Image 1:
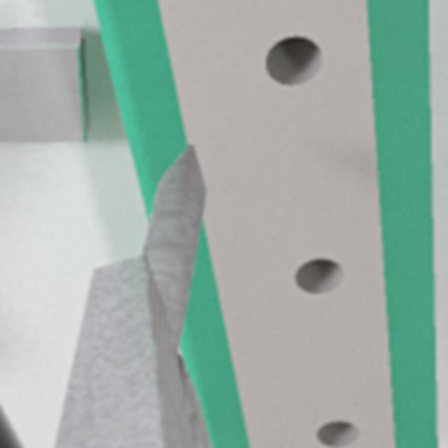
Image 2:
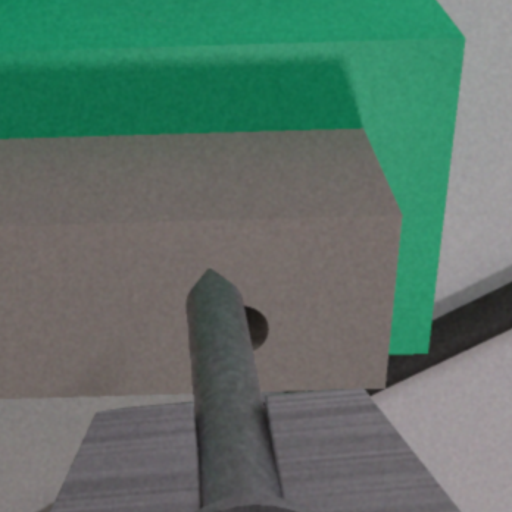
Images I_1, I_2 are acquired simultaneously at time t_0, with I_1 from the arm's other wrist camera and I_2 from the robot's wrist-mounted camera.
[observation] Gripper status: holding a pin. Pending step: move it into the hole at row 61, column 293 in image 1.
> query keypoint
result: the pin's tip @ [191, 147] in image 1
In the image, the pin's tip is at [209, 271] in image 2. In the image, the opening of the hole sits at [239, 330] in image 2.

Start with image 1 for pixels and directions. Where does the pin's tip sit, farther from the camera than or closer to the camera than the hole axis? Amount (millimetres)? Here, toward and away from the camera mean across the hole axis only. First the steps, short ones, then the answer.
Image 1: tip at [191, 147], hole at [293, 61]
Image 2: tip at [209, 271], hole at [239, 330]
Let g be the gap along the axis, d the offset away from image 1's camera, and s the offset to the right in image 1
s ≈ -12.3 mm
In image 1 it looks 6.6 mm out along the axis: 0.5 g + 0.86 d + 0.1 s = 6.6
In image 2 it looks -6.0 mm out along the axis: 0.56 g - 0.15 d + 0.82 s = -6.0
Solving: g = 8.4 mm, d = 4.2 mm
Answer: farther, 4.2 mm
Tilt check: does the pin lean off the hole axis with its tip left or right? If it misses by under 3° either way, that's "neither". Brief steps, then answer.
Tip at [191, 147]
20 mm back along its center line: [165, 269]
If it were straight, that would be at [195, 265]
The difference has a component of 30.2 px left
At about 10.55 px/mm, that's 30.2 / 10.55 = 2.9 mm
Its back end leans asin(2.9 / 20) = 8° that way, so its tip points right
Answer: right
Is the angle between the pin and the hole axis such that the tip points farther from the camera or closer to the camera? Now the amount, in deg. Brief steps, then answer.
Tip at [191, 147]
20 mm back along its center line: [165, 269]
If it were straight, that would be at [195, 265]
The difference has a component of 2.6 px farther from the camera
At about 7.95 px/mm, that's 2.6 / 7.95 = 0.3 mm
Its back end leans asin(0.3 / 20) = 1° that way, so its tip points closer to the camera
Answer: closer, 1°
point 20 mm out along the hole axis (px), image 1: [315, 162]
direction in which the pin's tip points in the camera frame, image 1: [0.21, -0.64, 0.74]
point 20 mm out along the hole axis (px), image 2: [257, 449]
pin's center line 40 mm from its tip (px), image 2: [242, 508]
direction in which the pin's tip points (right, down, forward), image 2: [0.00, -0.38, 0.93]
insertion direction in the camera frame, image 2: [-0.01, -0.51, 0.86]
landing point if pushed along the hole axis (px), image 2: [204, 229]
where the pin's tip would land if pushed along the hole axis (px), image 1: [189, 107]
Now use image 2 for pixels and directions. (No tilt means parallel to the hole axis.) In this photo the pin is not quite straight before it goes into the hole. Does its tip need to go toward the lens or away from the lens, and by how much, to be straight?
Toward the lens, 8°
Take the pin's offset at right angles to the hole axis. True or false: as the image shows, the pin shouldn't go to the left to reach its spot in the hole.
True
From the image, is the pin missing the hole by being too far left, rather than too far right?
Yes
